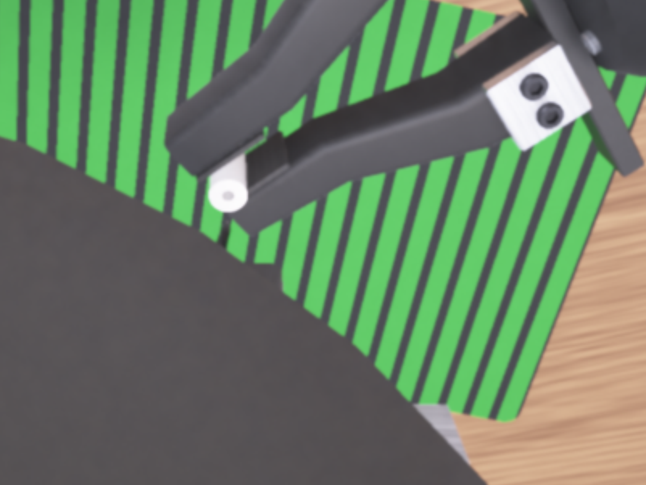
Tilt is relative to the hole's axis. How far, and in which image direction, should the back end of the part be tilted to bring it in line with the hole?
9° to the right

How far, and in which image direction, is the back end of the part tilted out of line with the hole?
9° to the left
